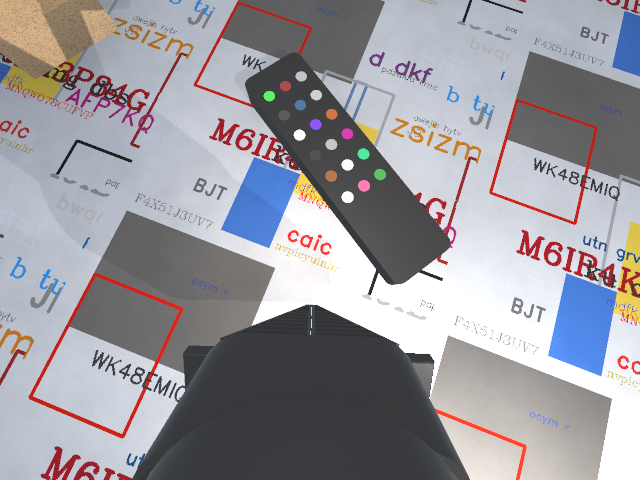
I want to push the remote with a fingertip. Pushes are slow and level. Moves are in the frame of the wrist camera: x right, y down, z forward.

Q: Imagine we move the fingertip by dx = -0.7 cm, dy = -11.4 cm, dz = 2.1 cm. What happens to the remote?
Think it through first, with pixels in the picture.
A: The push goes from (311, 308) to (301, 123).
In the picture, it goes mostly up.
The center of mass is at (342, 165).
The push's line passes left of the center of mass.
Pushing up, left of the center of mass, turns it clockwise.
Answer: It slides, and turns clockwise by about 15° (seen from above).
